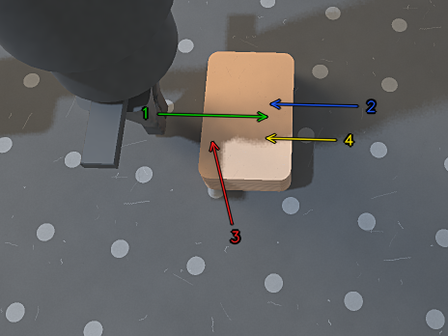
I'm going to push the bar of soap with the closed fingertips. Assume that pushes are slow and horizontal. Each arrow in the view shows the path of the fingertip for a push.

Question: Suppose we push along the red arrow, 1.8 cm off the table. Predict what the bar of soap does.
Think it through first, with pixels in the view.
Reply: The push goes from (232, 223) to (212, 142).
In the view, it goes mostly up.
The center of mass is at (249, 120). Projected to the push's height, it's at (248, 116).
The push's line passes left of the center of mass.
Pushing up, left of the center of mass, turns it clockwise.
Answer: It slides, and turns clockwise by about 20° (seen from above).
